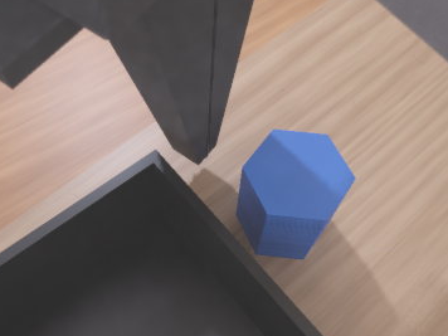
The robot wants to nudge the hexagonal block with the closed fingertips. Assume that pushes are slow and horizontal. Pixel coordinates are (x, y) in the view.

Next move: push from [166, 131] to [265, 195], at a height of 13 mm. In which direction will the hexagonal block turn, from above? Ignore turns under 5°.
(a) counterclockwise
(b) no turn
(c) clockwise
b
